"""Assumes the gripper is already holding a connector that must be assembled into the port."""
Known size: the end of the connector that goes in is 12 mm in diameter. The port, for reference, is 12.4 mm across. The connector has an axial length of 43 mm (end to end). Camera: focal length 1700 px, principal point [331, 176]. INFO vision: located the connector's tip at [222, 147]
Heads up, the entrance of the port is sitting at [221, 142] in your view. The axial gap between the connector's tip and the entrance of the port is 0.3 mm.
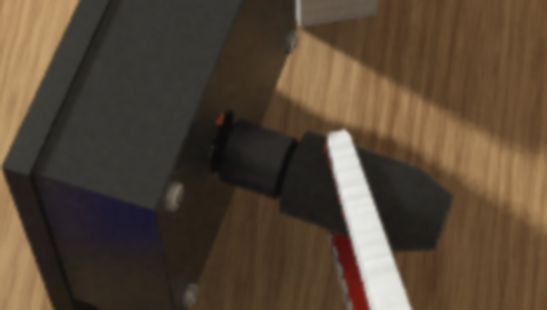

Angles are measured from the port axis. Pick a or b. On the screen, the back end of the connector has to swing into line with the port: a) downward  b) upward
b

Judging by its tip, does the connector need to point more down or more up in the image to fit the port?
down

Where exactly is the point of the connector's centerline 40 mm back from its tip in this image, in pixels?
[431, 218]
